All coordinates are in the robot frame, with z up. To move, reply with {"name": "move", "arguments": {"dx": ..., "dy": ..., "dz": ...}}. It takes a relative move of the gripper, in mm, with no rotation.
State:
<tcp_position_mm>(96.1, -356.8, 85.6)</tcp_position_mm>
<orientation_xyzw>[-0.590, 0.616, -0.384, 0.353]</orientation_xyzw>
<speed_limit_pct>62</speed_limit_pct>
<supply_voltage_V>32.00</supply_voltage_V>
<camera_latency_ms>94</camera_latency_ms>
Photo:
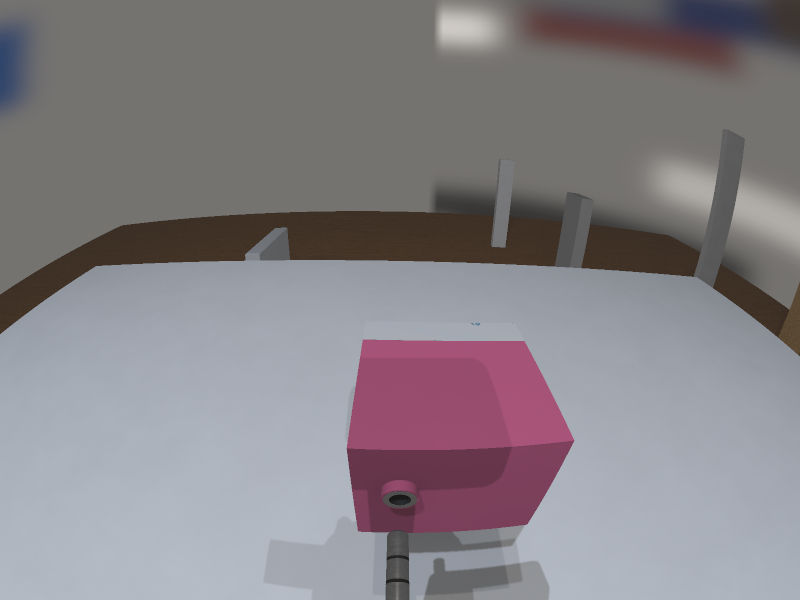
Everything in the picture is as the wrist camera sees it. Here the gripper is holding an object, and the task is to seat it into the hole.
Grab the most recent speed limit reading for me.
62%
